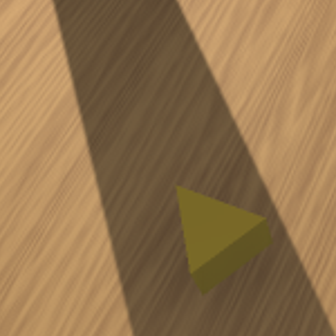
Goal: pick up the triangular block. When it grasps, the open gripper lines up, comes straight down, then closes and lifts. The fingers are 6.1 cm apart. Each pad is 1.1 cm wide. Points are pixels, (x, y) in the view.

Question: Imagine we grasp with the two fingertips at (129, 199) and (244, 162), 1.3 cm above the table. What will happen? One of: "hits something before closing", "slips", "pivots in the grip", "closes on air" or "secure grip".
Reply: closes on air
